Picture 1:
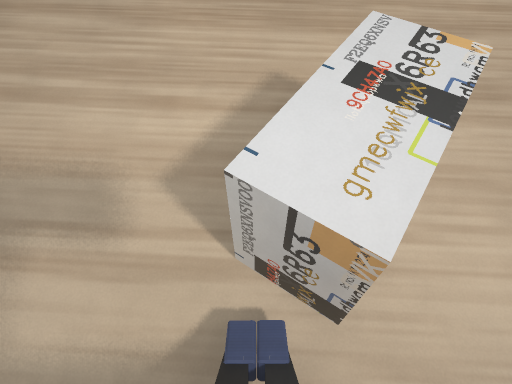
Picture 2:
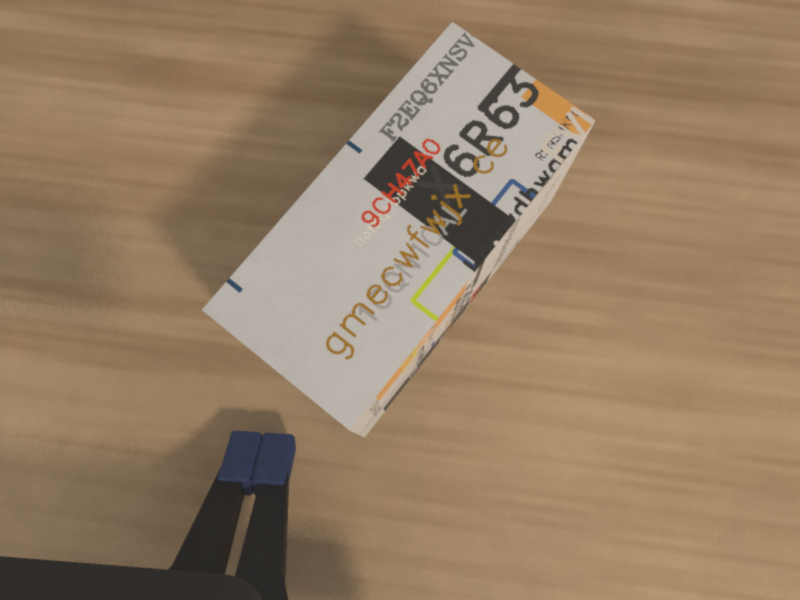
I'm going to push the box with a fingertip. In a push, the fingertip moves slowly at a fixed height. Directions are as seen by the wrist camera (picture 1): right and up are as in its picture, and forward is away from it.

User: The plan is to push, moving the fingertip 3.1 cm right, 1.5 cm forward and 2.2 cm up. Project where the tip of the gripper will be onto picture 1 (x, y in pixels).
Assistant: (342, 251)

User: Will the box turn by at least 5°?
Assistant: Yes

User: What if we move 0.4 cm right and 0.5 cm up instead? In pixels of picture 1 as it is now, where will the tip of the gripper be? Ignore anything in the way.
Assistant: (268, 312)

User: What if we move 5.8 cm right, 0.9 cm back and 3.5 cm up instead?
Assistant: (459, 220)

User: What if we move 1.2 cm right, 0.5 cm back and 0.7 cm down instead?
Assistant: (296, 360)
